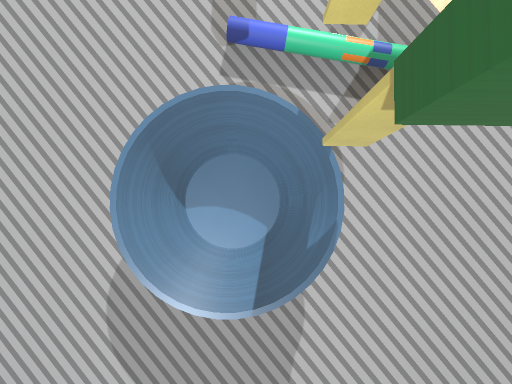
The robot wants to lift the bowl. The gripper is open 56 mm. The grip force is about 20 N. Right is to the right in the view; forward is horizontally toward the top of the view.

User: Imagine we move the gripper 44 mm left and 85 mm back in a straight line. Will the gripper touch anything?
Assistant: No
